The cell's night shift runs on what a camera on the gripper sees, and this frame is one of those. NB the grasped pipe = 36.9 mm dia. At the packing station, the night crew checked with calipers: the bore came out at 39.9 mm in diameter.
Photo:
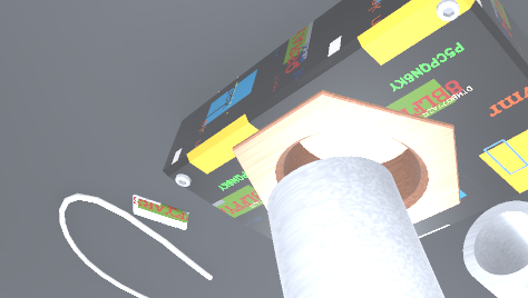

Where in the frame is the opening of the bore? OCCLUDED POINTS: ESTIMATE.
(351, 181)
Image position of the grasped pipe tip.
(332, 200)
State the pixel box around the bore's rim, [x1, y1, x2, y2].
[282, 134, 421, 218]
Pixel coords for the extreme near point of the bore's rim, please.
(355, 135)
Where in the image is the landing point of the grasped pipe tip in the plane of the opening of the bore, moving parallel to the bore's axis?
(333, 185)
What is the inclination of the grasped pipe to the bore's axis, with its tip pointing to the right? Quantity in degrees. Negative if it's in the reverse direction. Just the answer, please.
-16
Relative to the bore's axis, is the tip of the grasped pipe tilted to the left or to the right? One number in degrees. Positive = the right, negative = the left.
-16
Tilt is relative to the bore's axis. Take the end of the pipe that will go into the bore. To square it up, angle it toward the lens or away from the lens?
Toward the lens
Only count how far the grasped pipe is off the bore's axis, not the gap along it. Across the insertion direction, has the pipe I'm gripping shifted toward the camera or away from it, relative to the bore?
It has shifted away from the camera.
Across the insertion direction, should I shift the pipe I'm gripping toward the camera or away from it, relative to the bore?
I should shift it toward the camera.
